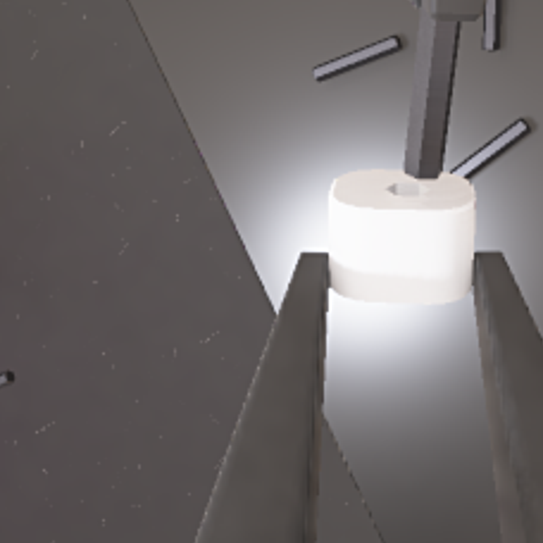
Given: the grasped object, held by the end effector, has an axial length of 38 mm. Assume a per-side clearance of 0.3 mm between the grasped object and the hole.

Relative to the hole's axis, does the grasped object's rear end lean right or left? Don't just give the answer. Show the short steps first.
Tip at (422, 174)
20 mm back along its center line: (436, 57)
If it were straight, that would be at (425, 55)
The difference has a component of 10.3 px right
At about 6.29 px/mm, that's 10.3 / 6.29 = 1.6 mm
Its rear end leans asin(1.6 / 20) = 5° that way, so its tip points left
=> right

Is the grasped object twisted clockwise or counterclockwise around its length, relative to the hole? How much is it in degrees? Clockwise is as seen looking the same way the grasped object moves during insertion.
counterclockwise, 15 deg
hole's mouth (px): (407, 189)
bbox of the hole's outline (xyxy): [386, 182, 429, 196]
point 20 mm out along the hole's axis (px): (410, 72)
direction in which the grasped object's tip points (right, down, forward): [-0.09, 0.93, 0.35]
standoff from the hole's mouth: 2.8 mm
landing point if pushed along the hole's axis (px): (422, 189)
